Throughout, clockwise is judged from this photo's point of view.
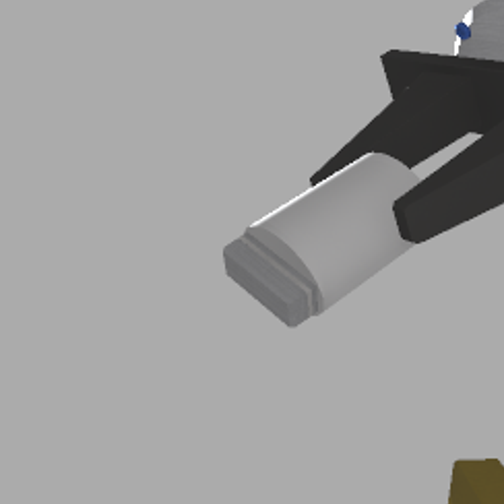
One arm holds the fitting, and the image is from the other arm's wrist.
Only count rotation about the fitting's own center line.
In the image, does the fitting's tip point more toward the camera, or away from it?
toward
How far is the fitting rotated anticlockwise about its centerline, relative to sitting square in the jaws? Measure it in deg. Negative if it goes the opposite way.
-20
